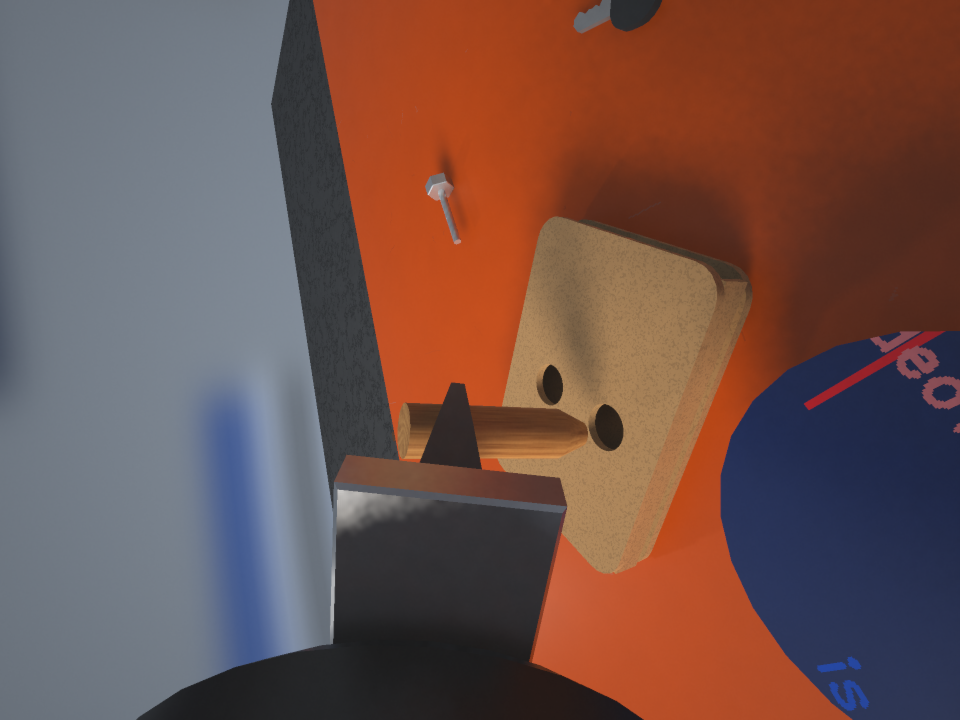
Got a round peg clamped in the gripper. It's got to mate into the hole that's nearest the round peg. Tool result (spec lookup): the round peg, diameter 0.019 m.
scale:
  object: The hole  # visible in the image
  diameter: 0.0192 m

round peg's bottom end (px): (581, 433)
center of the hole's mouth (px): (605, 427)
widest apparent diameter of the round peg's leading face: 24 px
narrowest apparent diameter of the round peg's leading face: 13 px
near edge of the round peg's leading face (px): (587, 432)
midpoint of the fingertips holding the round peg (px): (452, 429)
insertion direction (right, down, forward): [0.85, -0.07, 0.52]
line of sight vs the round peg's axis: 57°
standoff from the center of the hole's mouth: 12 mm
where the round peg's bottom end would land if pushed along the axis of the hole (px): (603, 429)
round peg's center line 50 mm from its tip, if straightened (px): (471, 455)
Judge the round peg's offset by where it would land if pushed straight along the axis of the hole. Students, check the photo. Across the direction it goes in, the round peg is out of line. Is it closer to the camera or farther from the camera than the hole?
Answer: Farther
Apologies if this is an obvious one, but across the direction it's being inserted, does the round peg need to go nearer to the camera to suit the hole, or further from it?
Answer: nearer
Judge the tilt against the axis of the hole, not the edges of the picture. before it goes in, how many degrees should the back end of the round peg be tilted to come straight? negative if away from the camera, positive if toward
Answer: +8°
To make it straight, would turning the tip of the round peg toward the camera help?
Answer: No
